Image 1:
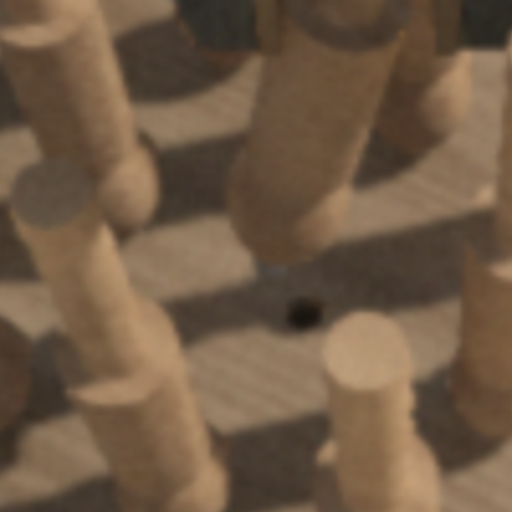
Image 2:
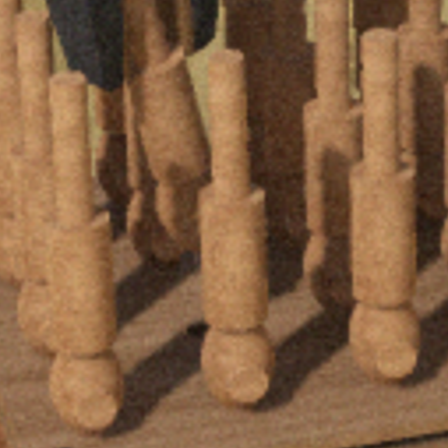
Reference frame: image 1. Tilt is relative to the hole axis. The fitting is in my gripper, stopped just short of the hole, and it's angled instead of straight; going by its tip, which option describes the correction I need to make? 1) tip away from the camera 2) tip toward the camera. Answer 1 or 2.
2
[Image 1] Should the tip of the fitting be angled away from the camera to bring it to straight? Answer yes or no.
no
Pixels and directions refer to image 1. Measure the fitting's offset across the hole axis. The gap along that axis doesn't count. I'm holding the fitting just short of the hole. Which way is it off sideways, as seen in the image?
Left.
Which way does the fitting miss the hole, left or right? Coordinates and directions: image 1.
left
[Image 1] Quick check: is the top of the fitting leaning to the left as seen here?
No.
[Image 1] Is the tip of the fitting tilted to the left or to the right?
The tip is tilted to the left.
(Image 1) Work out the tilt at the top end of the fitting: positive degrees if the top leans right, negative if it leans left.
+13°
